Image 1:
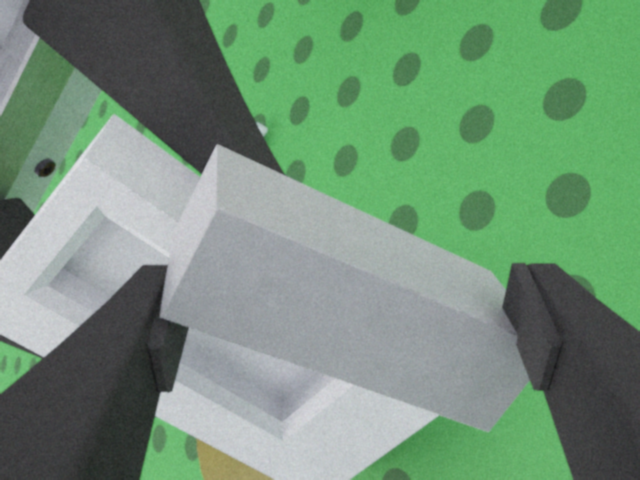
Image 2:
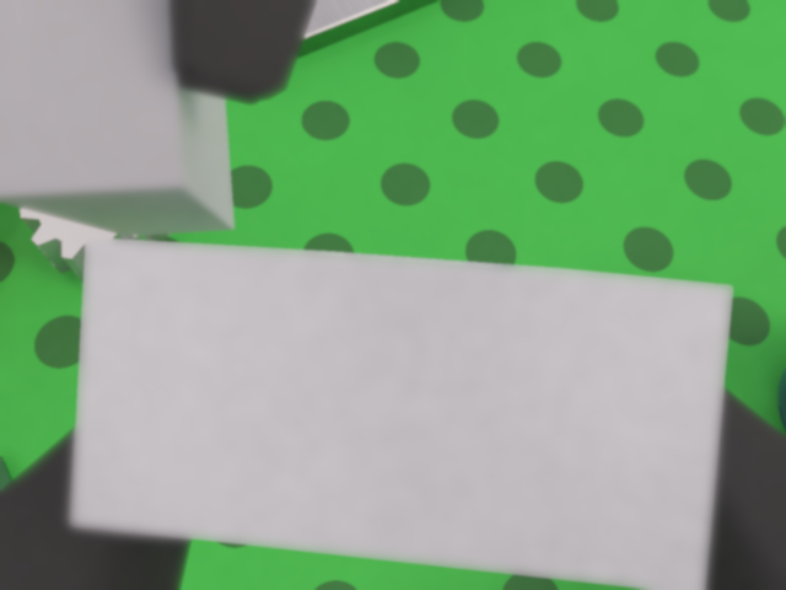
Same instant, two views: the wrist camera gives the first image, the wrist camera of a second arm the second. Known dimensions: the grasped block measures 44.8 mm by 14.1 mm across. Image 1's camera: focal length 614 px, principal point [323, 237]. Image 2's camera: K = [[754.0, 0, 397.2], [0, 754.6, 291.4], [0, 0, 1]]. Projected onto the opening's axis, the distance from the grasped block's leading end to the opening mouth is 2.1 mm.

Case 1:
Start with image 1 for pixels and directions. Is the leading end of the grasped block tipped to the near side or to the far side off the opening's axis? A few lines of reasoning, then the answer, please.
Leading end at [340, 253]
20 mm back along its center line: [371, 335]
If it were straight, that would be at [352, 349]
The difference has a component of 14.0 px to the near side
At about 6.71 px/mm, that's 14.0 / 6.71 = 2.1 mm
Its rear end leans asin(2.1 / 20) = 6° that way, so its leading end points to the far side
Answer: Far side
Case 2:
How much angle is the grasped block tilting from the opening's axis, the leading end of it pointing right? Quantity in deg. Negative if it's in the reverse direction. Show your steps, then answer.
Leading end at [340, 253]
20 mm back along its center line: [371, 335]
If it were straight, that would be at [352, 349]
The difference has a component of 17.2 px right
At about 8.67 px/mm, that's 17.2 / 8.67 = 2.0 mm
Its rear end leans asin(2.0 / 20) = 6° that way, so its leading end points left
Answer: -6
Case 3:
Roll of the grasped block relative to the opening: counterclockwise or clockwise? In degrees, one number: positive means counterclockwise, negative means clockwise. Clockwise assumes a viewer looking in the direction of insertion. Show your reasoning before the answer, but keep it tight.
Across its leading end, its midline runs from [317, 292] to [365, 212]
Matched to the opening, that would run from [308, 287] to [374, 218]
So it's rolled about 13° counterclockwise
Answer: +13
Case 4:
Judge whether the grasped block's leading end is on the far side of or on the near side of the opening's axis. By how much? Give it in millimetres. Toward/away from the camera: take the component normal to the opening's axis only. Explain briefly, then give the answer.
Image 1: leading end at [340, 253], opening at [202, 339]
Image 2: leading end at [146, 218], opening at [406, 259]
Let g be the gap along the axis, d the offset away from image 1's camera, and s the offset to the right in image 1
s ≈ 19.9 mm
In image 1 it looks -14.8 mm out along the axis: 0.67 g + 0.74 d - 0.11 s = -14.8
In image 2 it looks 2.2 mm out along the axis: 1.0 g = 2.2
Solving: g = 2.2 mm, d = -19.0 mm
Answer: 19.0 mm to the near side
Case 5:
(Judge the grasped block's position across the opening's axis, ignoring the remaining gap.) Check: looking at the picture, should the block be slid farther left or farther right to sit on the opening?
Farther left
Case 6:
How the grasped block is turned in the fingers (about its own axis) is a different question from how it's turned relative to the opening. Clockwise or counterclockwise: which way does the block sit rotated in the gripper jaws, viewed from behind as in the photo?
Clockwise
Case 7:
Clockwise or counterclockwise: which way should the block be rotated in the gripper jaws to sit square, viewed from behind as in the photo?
Counterclockwise
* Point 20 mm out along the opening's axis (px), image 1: [184, 441]
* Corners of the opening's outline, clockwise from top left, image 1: [101, 223], [344, 380], [282, 430], [42, 293]
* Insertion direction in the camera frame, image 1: [-0.04, -0.53, 0.85]
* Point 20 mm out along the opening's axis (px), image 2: [422, 42]
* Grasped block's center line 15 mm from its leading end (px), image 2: [134, 71]
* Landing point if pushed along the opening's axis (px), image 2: [144, 239]
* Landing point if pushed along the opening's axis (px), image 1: [339, 245]
